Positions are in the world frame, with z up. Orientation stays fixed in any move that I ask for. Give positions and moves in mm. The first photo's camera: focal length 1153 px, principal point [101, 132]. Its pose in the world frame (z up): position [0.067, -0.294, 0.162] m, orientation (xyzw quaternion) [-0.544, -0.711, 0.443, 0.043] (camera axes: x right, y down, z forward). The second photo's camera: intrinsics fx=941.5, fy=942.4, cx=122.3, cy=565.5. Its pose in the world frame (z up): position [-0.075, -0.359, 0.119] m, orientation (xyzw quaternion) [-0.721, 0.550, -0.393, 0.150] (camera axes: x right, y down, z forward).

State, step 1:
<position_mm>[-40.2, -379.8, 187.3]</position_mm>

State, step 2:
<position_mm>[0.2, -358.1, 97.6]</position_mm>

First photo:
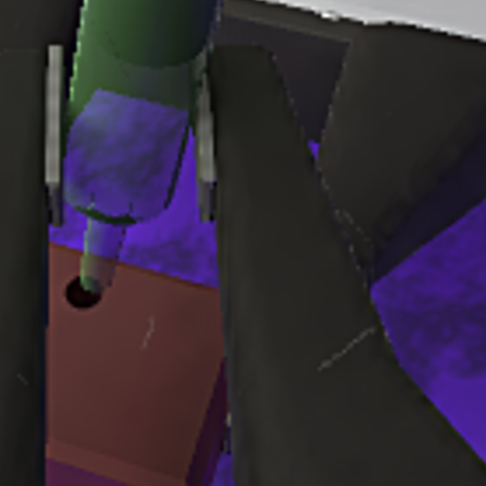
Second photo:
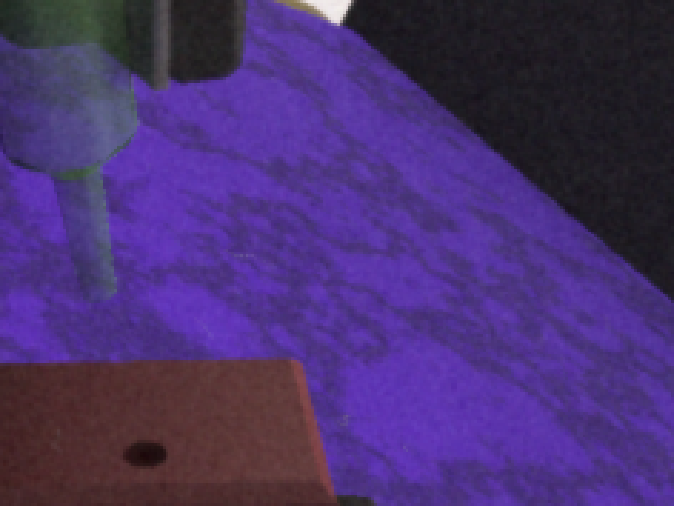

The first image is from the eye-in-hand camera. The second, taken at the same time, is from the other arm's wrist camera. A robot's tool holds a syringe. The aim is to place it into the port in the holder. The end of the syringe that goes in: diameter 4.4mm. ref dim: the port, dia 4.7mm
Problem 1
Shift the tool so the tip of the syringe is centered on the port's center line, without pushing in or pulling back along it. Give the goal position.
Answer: [-5.5, -362.5, 99.7]

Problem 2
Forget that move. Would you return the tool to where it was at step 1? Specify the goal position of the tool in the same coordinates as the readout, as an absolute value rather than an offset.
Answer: [-40.2, -379.8, 187.3]
